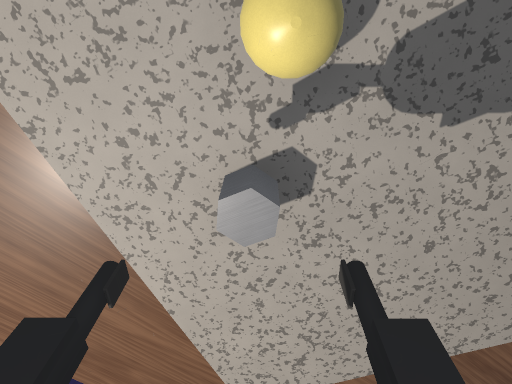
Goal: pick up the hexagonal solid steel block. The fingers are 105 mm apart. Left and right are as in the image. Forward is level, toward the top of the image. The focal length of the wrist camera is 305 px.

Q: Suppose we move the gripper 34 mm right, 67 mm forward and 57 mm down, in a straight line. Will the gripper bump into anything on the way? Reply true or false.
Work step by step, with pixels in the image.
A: Path of the gripper's tip: (232, 268) to (298, 105)
Height above the table: 117 mm to 60 mm
Nothing is in the way.
Answer: false
